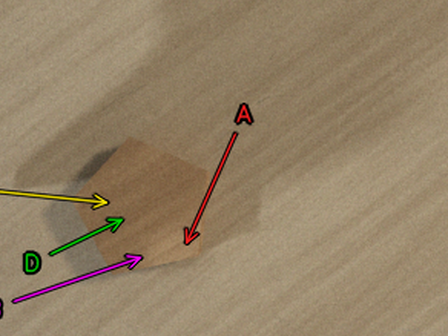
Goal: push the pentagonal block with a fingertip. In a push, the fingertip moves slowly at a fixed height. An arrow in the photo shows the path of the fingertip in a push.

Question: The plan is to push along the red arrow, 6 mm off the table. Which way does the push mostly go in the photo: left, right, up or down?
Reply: down

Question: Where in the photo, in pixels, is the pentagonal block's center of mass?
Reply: (147, 206)

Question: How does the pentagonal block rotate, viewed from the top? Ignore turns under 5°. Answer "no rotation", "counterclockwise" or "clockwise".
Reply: clockwise
